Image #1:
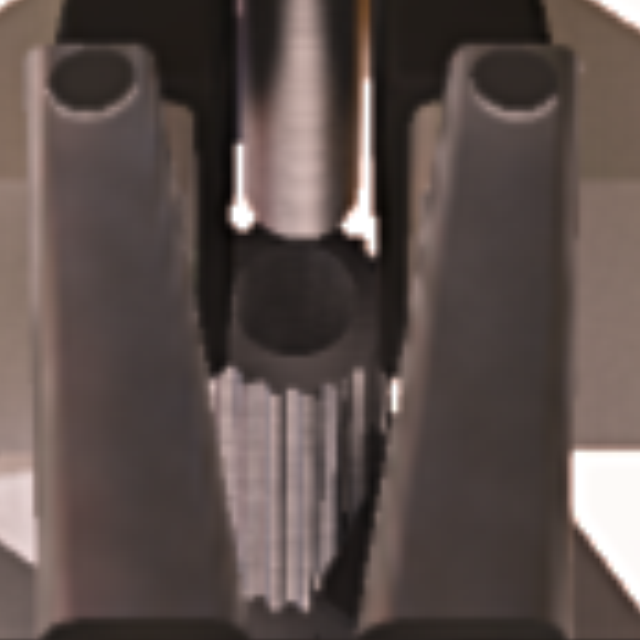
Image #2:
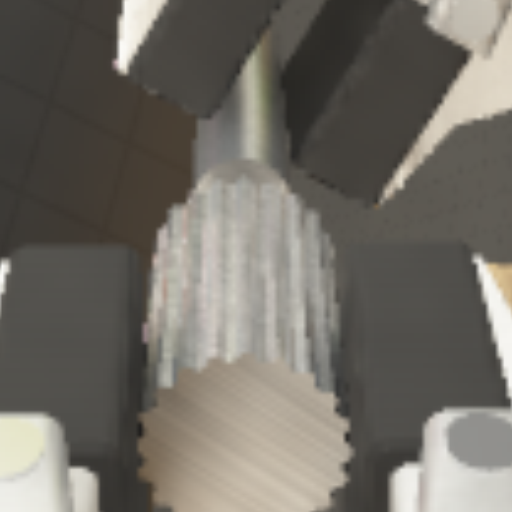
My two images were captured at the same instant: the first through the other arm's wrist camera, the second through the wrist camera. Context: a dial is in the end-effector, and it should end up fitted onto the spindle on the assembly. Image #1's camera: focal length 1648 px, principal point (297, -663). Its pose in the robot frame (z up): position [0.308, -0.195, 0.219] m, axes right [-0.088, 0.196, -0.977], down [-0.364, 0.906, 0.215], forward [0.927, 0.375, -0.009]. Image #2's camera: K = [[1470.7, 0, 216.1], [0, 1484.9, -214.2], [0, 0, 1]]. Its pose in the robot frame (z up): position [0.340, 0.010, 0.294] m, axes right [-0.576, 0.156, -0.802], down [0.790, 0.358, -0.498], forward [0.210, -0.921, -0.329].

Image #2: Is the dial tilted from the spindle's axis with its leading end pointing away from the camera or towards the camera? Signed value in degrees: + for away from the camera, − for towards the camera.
0
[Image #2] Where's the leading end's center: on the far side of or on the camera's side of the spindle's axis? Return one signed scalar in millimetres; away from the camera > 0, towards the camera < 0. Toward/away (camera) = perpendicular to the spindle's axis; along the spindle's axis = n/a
-0.9
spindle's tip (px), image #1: (301, 183)
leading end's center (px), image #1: (294, 298)
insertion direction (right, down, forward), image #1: [0.00, -0.93, -0.37]
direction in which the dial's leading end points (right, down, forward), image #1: [0.01, -0.93, -0.37]
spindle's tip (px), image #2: (241, 203)
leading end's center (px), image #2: (242, 259)
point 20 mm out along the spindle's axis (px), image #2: (244, 342)
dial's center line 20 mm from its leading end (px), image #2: (243, 422)
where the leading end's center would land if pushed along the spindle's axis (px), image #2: (241, 194)
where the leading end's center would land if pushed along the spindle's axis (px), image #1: (295, 192)
